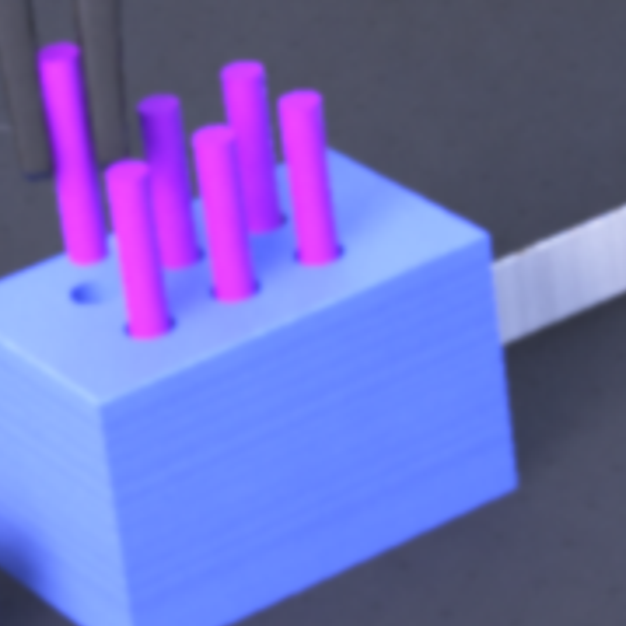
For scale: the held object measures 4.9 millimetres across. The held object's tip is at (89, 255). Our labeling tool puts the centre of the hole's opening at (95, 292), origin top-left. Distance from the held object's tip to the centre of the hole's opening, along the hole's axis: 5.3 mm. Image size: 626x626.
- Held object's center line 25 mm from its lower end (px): (60, 69)
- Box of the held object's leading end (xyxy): [69, 245, 109, 265]
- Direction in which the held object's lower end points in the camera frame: [0.10, 0.91, 0.41]
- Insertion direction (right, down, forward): [0.10, 0.91, 0.41]
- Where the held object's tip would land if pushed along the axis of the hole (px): (95, 294)
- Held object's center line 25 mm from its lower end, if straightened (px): (61, 70)
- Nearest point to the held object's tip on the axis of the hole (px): (89, 253)
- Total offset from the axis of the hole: 1 mm
